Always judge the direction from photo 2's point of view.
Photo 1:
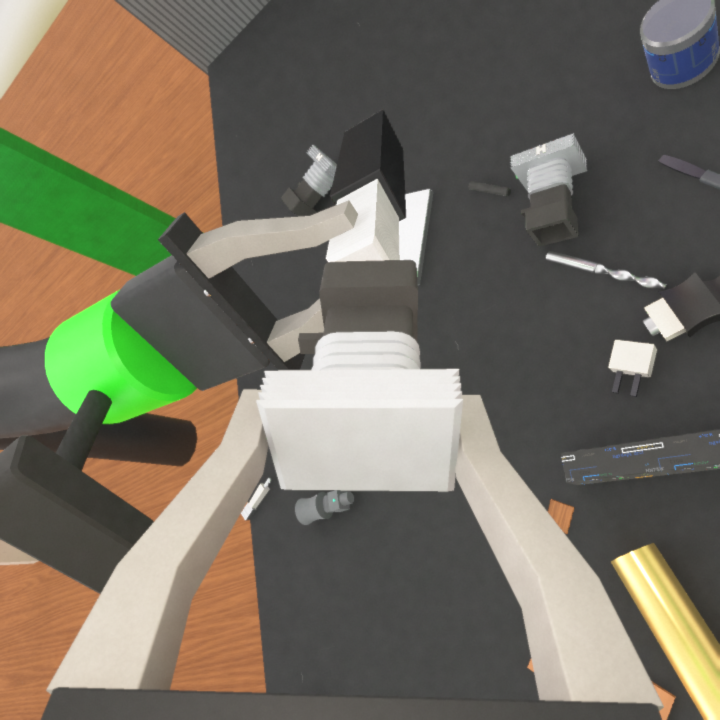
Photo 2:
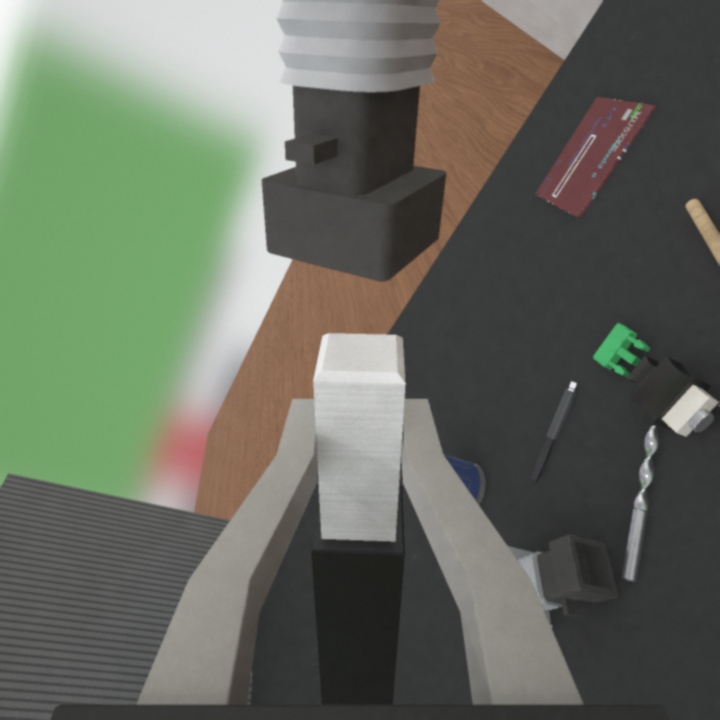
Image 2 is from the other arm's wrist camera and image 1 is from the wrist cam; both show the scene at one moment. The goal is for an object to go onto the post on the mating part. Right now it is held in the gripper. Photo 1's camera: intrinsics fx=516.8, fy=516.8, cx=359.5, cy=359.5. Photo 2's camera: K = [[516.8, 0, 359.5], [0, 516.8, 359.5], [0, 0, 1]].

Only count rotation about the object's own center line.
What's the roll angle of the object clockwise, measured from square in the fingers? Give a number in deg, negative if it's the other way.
-4
